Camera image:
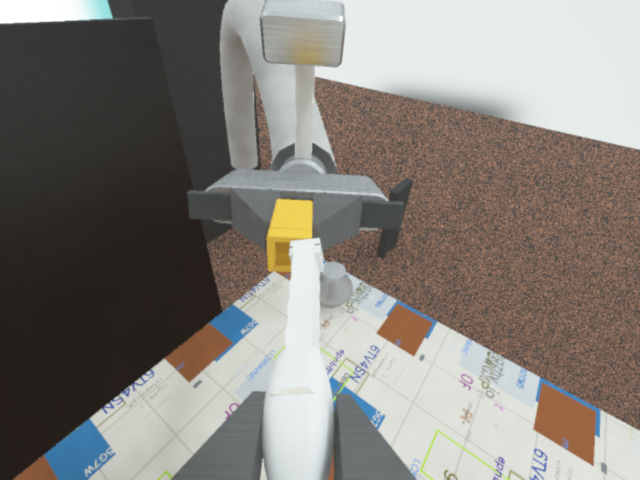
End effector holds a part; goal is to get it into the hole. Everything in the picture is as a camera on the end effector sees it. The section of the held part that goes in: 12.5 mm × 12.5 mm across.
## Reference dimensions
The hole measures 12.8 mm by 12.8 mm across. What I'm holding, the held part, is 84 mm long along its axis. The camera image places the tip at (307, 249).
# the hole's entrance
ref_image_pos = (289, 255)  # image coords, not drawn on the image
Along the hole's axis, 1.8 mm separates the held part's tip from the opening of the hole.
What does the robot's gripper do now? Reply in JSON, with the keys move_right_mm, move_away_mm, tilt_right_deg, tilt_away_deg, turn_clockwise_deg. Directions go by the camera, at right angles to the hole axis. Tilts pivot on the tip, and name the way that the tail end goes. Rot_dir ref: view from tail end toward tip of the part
{"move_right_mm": -7.9, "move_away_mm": 5.6, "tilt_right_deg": -1, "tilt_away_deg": -12, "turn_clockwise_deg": 12}

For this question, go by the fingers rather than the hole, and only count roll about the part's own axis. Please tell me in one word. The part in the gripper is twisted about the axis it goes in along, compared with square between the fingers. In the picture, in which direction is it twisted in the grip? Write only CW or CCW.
CCW

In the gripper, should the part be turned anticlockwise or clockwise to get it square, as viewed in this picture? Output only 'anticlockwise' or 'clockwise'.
clockwise
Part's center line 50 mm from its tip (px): (302, 359)
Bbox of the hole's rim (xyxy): [274, 242, 303, 267]
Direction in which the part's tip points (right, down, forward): [0.00, -0.69, 0.72]
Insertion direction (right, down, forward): [-0.01, -0.53, 0.85]
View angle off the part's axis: 45.7 degrees
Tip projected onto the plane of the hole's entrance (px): (307, 246)
